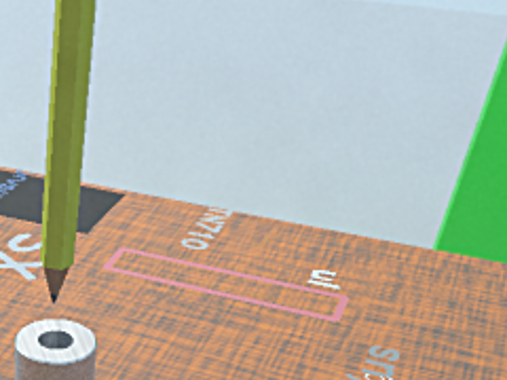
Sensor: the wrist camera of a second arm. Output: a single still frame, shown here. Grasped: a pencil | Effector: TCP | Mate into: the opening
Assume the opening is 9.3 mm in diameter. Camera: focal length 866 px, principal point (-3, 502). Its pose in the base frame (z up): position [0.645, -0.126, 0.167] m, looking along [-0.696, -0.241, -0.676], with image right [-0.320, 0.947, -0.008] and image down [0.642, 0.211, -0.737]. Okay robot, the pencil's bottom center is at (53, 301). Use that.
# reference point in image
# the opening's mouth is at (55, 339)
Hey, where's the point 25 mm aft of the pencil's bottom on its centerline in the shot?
(60, 205)
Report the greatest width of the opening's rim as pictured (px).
36
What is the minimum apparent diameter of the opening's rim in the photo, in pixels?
19
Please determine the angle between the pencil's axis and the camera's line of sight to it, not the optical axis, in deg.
61
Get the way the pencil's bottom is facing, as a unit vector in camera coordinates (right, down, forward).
[-0.02, 0.74, 0.67]
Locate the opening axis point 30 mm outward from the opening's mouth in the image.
(60, 228)
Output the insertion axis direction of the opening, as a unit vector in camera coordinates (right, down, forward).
[0.01, 0.74, 0.68]
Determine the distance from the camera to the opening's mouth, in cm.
22.5 cm
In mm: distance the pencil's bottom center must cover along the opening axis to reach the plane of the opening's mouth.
8.7 mm
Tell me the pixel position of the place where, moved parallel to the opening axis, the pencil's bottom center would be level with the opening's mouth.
(52, 331)
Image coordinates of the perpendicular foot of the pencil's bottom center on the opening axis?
(57, 309)
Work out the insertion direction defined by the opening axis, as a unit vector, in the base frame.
[0.00, 0.00, -1.00]
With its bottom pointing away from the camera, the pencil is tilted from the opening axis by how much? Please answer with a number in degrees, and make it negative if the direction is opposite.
0
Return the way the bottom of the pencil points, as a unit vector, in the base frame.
[0.02, -0.03, -1.00]
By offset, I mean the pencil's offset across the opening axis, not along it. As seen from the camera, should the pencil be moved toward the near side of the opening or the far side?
near
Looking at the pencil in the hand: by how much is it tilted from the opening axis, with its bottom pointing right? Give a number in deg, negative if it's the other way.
-2
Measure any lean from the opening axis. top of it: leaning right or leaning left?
right
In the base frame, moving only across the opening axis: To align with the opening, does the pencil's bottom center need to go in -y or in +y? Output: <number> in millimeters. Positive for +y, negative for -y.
+1.9
